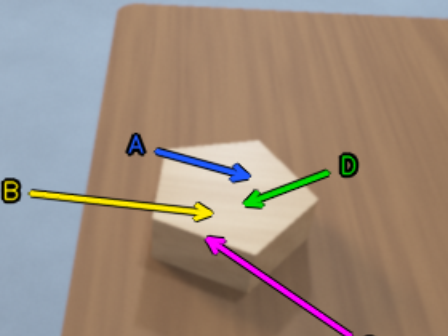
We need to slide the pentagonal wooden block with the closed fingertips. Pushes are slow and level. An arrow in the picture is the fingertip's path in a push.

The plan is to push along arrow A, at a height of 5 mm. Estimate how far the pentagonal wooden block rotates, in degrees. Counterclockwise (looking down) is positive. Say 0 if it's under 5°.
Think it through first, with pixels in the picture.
The push goes from (157, 151) to (246, 176).
In the picture, it goes mostly right.
The center of mass is at (227, 209). Projected to the push's height, it's at (226, 218).
The push's line passes above the center of mass.
Pushing right, above the center of mass, turns it clockwise.
Answer: -18
